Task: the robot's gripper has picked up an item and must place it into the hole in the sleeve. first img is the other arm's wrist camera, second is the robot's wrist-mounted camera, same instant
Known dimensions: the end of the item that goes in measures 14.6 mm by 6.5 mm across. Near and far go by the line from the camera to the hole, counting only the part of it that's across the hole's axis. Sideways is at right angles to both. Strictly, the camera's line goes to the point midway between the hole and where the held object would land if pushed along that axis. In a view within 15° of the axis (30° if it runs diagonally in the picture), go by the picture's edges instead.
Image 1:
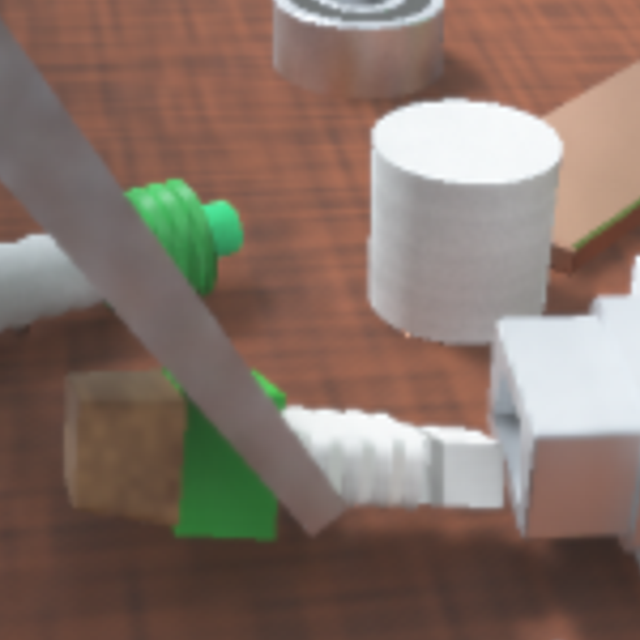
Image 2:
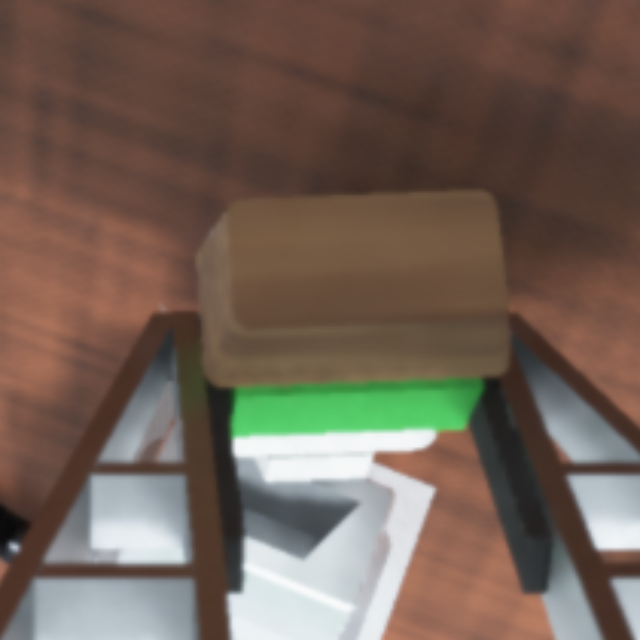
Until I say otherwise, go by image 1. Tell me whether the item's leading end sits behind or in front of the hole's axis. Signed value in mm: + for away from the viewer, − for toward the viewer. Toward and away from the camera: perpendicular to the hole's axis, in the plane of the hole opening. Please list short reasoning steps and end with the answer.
Image 1: tip at (487, 466), hole at (508, 427)
Image 2: tip at (312, 448), hole at (265, 503)
Let g be the gap along the axis, d the offset away from image 1's camera, and s the offset downward in image 1
s ≈ 4.2 mm
In image 1 it looks 2.6 mm out along the axis: 0.98 g + 0.2 d = 2.6
In image 2 it looks 2.1 mm across the axis (right is positive): 0.81 d - 0.58 s = 2.1
Solving: g = 1.5 mm, d = 5.6 mm
Answer: 5.6
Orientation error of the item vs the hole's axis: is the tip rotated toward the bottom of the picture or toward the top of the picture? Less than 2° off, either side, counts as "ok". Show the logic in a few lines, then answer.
Tip at (487, 466)
30 mm back along its center line: (219, 448)
If it were straight, that would be at (216, 478)
The difference has a component of 29.6 px toward the top of the picture
At about 9.4 px/mm, that's 29.6 / 9.4 = 3.1 mm
Its rear end leans asin(3.1 / 30) = 6° that way, so its tip points toward the bottom of the picture
Answer: down
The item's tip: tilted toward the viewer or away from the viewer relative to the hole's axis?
away
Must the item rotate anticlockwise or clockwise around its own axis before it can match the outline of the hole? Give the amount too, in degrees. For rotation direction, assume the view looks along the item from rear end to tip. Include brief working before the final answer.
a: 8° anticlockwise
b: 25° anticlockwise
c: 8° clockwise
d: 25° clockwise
Across its tip, its midline runs from (483, 493) to (490, 439)
Matched to the hole, that would run from (480, 488) to (493, 443)
So it's rolled about 25° anticlockwise
Answer: d
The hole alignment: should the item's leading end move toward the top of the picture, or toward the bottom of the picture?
up
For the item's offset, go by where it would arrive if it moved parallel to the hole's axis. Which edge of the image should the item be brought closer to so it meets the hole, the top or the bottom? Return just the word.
top
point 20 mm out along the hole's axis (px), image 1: (324, 434)
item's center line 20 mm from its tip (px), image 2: (333, 375)
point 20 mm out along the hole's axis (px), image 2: (305, 407)
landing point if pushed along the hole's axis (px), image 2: (309, 455)
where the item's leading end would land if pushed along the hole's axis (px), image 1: (500, 466)
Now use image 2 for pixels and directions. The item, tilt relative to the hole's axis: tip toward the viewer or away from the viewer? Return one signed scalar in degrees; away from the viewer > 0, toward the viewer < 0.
9
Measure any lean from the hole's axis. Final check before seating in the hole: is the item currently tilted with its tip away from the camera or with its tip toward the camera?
It is tilted with its tip 9° away from the camera.
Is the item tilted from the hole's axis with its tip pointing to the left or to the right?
right
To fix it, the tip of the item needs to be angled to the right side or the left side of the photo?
It needs to be angled to the left side.
